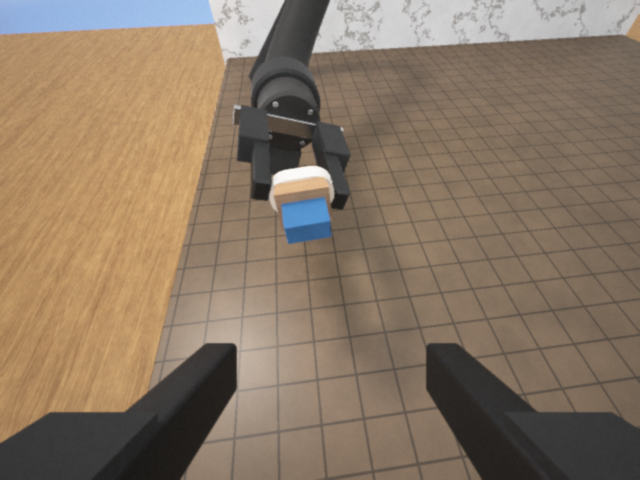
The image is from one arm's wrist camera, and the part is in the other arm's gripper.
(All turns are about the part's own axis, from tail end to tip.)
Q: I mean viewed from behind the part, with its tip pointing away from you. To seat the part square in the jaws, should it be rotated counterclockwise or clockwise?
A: Counterclockwise
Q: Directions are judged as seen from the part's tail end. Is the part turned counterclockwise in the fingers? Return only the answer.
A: No
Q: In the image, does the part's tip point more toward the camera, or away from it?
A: Toward
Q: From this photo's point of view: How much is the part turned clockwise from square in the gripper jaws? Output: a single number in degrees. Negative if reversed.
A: -21
